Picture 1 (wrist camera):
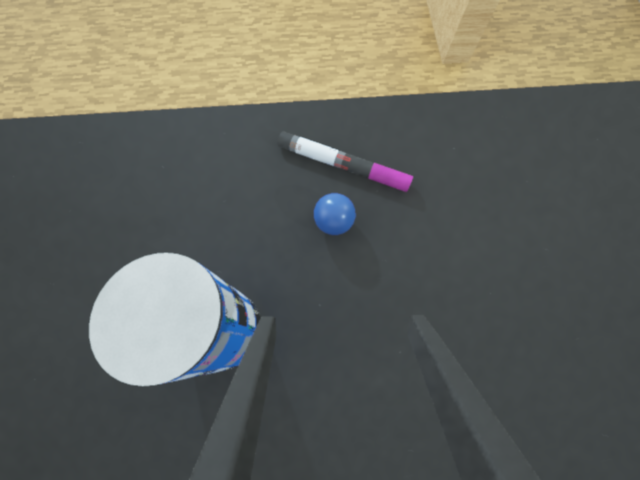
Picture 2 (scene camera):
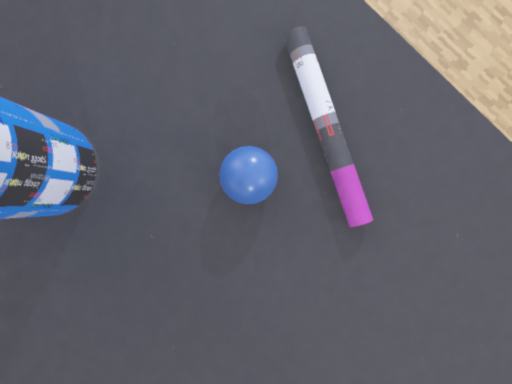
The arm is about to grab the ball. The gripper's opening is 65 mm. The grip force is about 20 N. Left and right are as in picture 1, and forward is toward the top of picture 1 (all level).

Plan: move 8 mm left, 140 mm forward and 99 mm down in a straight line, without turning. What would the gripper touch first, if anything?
Nothing
